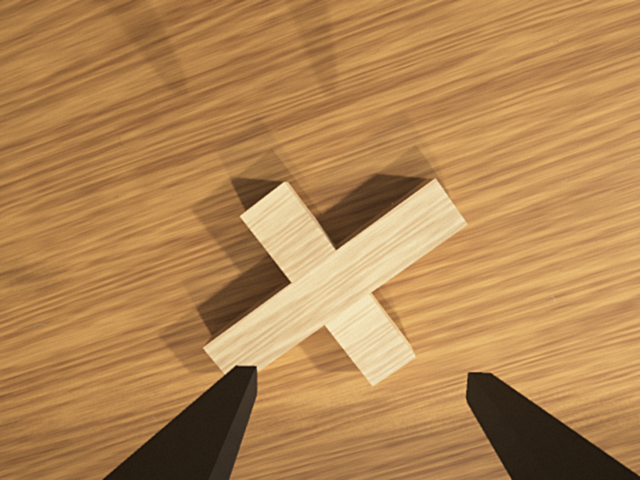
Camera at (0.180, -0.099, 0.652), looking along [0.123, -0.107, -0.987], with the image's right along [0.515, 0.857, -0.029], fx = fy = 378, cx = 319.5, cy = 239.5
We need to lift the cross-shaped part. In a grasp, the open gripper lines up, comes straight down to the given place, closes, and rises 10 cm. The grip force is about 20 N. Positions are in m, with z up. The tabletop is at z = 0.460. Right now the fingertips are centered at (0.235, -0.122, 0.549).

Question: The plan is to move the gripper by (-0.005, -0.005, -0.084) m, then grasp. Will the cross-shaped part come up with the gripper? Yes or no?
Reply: No

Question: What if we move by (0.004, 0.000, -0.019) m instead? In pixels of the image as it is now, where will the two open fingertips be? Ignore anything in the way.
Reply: (273, 358) and (451, 363)

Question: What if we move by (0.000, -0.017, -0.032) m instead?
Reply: (236, 355) and (396, 360)

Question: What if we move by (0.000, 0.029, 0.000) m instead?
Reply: (342, 331) and (559, 337)

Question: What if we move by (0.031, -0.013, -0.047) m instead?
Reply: (291, 393) and (434, 397)

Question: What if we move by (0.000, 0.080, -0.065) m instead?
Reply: (438, 217) and (578, 219)

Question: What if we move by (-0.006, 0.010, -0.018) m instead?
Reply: (283, 322) and (466, 326)
